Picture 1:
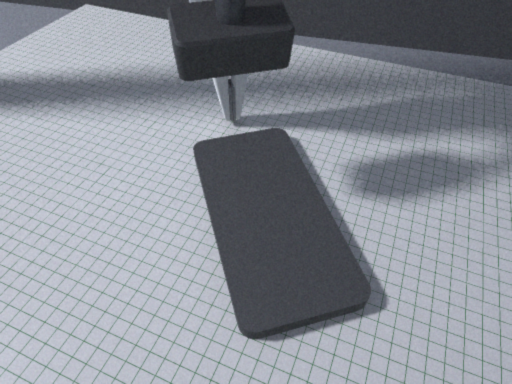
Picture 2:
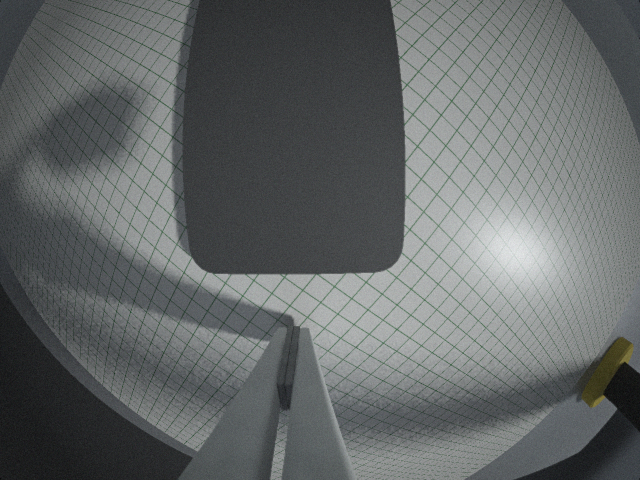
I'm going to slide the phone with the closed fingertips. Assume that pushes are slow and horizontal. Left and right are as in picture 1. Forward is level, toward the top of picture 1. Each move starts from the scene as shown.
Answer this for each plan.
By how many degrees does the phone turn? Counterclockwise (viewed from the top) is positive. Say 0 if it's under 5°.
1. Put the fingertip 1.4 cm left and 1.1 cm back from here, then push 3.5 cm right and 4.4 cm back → -6
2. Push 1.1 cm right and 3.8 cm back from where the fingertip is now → 0
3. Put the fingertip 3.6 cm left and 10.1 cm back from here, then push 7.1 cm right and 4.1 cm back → 24
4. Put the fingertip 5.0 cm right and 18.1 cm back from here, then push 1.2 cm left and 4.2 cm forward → 0
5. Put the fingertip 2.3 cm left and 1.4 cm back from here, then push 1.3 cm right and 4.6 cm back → 6
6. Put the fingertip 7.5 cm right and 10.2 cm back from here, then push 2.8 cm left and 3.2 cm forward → 9
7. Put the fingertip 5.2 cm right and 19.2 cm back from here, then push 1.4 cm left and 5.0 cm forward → 0
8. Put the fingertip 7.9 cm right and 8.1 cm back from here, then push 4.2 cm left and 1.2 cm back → 0
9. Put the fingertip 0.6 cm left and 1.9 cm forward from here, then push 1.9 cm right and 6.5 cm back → 0
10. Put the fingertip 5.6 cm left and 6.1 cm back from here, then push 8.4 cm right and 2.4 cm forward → -33
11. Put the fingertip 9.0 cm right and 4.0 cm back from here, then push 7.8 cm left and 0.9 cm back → 26
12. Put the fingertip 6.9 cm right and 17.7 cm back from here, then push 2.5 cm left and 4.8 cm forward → 0
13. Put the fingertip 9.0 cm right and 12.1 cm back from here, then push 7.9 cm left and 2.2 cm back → -40
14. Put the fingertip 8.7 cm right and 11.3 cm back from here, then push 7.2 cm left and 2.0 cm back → -37
